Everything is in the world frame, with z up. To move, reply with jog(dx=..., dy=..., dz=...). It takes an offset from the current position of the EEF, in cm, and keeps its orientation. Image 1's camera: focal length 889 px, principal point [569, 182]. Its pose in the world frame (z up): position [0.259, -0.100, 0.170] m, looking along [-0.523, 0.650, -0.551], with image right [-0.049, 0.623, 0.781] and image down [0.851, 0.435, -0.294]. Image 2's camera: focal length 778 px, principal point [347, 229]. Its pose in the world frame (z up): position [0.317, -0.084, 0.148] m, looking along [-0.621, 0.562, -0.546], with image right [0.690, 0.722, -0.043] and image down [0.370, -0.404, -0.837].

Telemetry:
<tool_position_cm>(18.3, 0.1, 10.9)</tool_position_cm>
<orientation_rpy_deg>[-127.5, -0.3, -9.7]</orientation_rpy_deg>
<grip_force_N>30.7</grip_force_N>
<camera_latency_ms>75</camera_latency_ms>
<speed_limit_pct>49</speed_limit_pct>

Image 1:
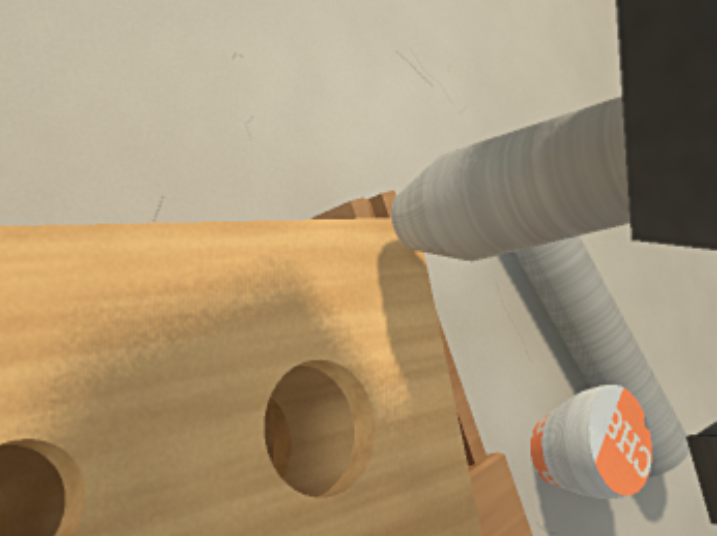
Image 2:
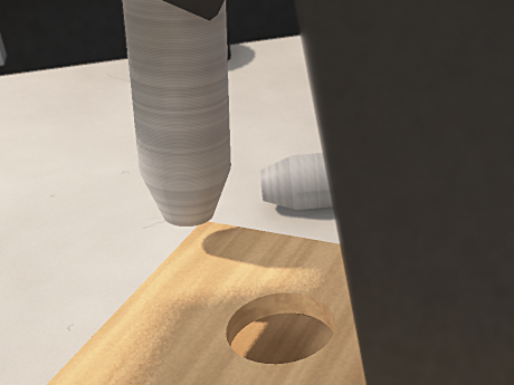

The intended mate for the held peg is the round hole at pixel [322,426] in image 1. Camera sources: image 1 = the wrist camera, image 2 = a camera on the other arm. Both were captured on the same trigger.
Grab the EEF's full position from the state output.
(18.3, 0.1, 10.9)

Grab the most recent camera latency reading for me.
75 ms

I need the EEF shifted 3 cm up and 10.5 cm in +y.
jog(dx=0.0, dy=10.5, dz=3.0)
